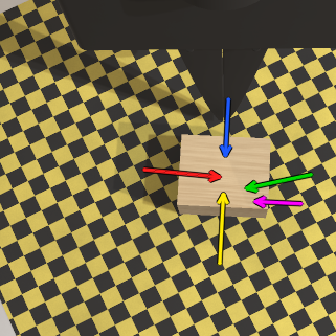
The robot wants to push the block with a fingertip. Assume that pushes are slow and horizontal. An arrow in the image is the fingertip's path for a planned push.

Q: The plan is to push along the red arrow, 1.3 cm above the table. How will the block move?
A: It slides along with almost no turn.
